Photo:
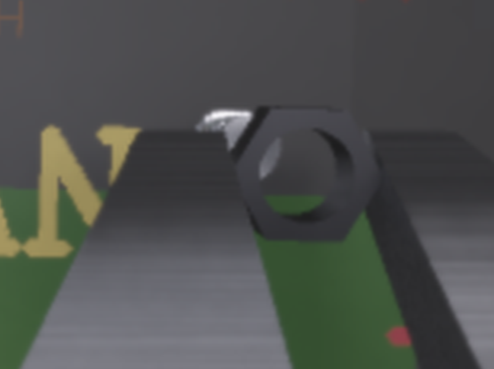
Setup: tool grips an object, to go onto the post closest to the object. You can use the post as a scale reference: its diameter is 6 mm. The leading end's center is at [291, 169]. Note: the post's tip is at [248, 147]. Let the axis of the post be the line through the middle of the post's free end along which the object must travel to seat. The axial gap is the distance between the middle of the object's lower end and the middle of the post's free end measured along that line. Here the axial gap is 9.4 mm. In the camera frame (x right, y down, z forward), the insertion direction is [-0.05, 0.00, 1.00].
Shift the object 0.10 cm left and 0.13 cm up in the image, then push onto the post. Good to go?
Not yet. Tilt the object's back end 3 degrees right and 2 degrees up in the image, pivoting on its leading end. Then make that move, and push it straight on.
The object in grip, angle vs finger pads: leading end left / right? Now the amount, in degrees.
0 degrees
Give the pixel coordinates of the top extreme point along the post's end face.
[248, 113]
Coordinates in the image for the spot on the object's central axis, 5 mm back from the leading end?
[307, 175]
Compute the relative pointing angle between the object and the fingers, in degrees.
32 degrees
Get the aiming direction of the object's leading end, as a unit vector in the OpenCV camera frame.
[0.00, -0.04, 1.00]
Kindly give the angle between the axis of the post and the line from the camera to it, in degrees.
14 degrees
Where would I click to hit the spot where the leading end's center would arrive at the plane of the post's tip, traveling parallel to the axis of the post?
[259, 163]
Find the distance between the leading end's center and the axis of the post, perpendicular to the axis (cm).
0.17 cm
